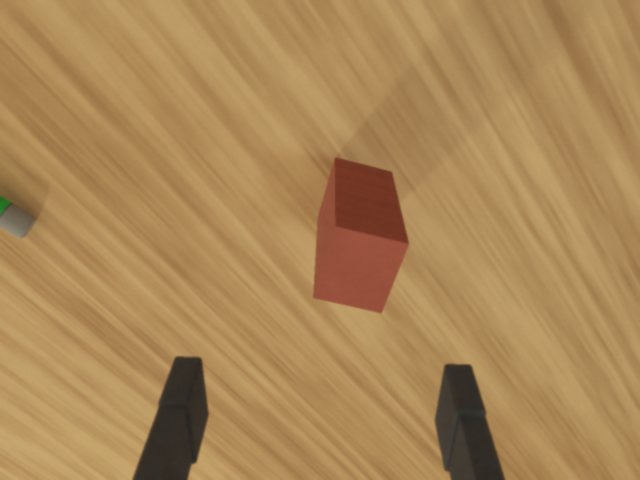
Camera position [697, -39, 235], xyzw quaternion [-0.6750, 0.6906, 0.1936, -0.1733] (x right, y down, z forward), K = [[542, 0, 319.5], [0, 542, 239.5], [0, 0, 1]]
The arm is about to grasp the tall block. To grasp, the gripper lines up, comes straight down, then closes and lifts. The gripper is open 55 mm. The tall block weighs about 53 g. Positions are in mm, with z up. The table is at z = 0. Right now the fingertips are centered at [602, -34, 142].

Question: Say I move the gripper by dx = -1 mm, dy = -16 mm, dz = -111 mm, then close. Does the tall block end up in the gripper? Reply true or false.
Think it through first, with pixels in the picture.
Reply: Open fingertips: [298, 191] and [432, 194]
Their height above the table: 31 mm
Way in: clear.
The fingers overlap it by 35 mm from their tips.
Width at the pads: 29 mm
Once gripped, the pads press on it about 5° from head-on.
Weight: about 53 g
Center of mass: [356, 228], 14 mm horizontally from the middle of where it's gripped
The pads can hold that.
Answer: true

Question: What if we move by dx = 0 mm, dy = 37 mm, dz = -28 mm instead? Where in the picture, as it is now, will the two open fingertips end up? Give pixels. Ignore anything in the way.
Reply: [96, 315] and [290, 320]

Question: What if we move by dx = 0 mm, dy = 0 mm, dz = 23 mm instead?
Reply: [182, 471] and [458, 479]

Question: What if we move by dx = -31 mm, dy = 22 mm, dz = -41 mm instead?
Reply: [176, 364] and [342, 369]

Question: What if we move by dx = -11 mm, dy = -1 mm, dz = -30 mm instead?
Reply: [236, 338] and [422, 343]

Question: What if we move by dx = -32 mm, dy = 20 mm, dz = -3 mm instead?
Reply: [151, 465] and [352, 471]

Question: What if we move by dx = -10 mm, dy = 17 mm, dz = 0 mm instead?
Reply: [144, 415] and [367, 422]
